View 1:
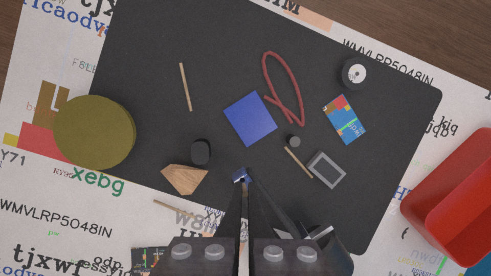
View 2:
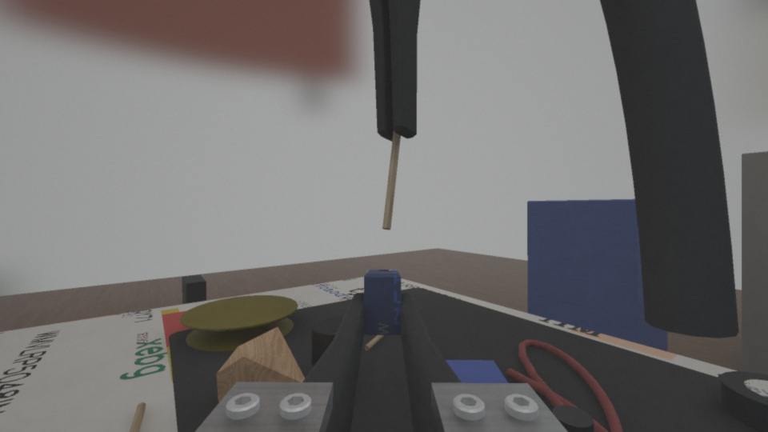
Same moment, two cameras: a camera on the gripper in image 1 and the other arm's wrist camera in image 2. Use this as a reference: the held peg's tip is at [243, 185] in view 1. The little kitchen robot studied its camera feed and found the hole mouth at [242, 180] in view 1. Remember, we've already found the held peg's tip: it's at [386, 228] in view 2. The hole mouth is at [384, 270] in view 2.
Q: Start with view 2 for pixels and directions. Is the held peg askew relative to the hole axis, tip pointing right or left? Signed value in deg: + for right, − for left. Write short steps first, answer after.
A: Tip at [386, 228]
50 mm back along its center line: [396, 136]
If it were straight, that would be at [386, 129]
The difference has a component of 10.3 px right
At about 1.94 px/mm, that's 10.3 / 1.94 = 5.3 mm
Its rear end leans asin(5.3 / 50) = 6° that way, so its tip points left
So: -6
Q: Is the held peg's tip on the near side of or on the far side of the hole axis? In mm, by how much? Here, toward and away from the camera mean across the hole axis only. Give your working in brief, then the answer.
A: View 2: tip at [386, 228], hole at [384, 270]
View 1: tip at [243, 185], hole at [242, 180]
Let g be the gap along the axis, d the offset away from view 2's camera, and s the offset to the right in view 2
s ≈ 1.1 mm
In view 2 it looks 20.1 mm out along the axis: 1.0 g + 0.09 d = 20.1
In view 1 it looks 4.9 mm out along the axis: 0.28 g - 0.83 d - 0.47 s = 4.9
Solving: g = 20.1 mm, d = 0.2 mm
So: 0.2 mm to the far side
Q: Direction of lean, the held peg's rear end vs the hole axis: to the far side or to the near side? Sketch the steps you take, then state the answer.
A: If it were straight, the held peg would be seen about 92° from end-on
It's seen about 102° from end-on
Its rear end leans 102 - 92 = 10° to the far side, so its tip points to the near side
So: far side
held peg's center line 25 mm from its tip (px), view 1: [244, 188]
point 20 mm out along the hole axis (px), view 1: [242, 185]
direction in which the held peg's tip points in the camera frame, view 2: [-0.11, 0.96, -0.26]
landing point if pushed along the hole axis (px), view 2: [386, 270]
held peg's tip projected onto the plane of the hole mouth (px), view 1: [243, 179]
